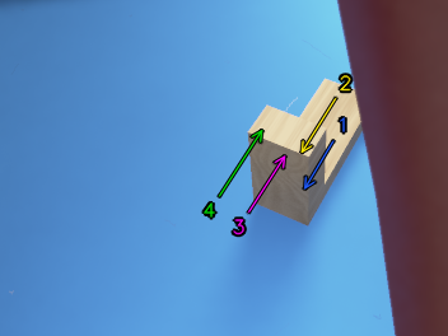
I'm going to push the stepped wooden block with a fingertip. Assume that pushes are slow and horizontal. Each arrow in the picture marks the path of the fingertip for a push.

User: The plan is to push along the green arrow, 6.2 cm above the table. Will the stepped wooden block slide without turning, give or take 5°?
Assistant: No.
